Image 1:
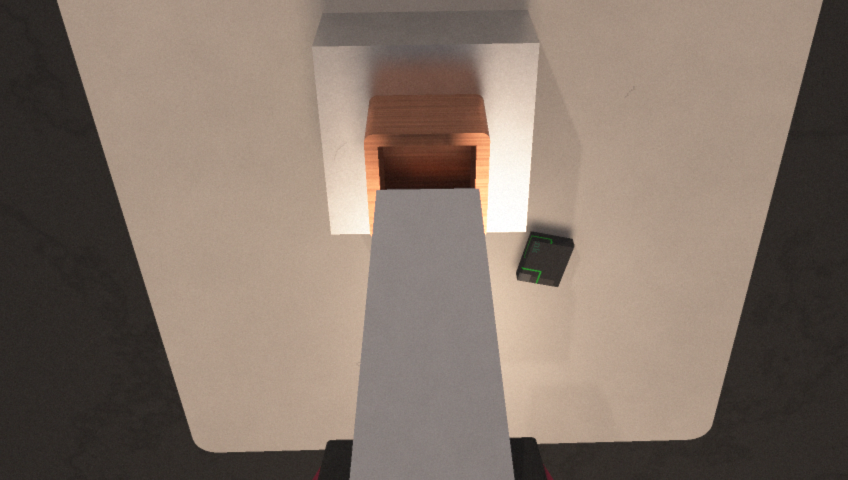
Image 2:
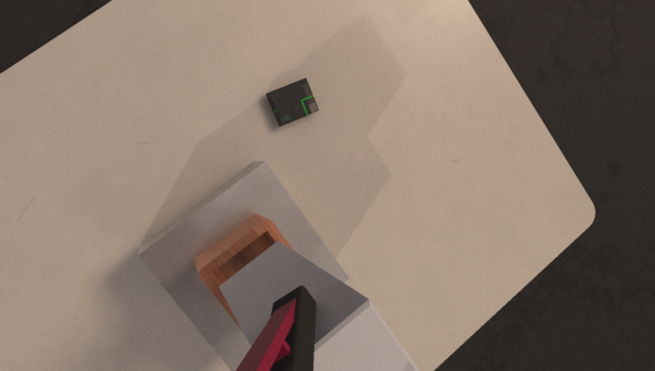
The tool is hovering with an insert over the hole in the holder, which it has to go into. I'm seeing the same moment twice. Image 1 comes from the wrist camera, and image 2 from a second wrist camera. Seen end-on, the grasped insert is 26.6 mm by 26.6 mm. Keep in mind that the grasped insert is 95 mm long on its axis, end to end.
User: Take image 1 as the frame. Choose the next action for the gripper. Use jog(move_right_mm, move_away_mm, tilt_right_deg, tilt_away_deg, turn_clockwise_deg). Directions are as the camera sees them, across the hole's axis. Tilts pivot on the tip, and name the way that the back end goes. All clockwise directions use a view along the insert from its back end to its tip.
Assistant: jog(0.0, 0.2, 0, 0, 0)
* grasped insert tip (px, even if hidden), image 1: [428, 229]
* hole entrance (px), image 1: [427, 188]
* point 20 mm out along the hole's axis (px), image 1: [428, 226]
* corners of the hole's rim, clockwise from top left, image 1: [377, 146], [476, 145], [474, 227], [382, 228]
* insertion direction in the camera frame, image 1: [0.00, -0.57, 0.82]
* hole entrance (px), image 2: [259, 279]
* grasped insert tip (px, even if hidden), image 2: [269, 291]
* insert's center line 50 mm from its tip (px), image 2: [303, 328]
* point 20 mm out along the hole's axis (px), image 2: [269, 289]
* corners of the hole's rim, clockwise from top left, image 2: [210, 274], [267, 230], [306, 283], [252, 327]
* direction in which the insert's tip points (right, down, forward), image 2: [-0.29, -0.04, 0.96]
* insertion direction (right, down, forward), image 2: [-0.29, -0.05, 0.96]
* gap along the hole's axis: 21.8 mm
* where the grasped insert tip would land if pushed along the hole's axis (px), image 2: [259, 279]
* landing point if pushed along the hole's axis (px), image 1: [427, 187]
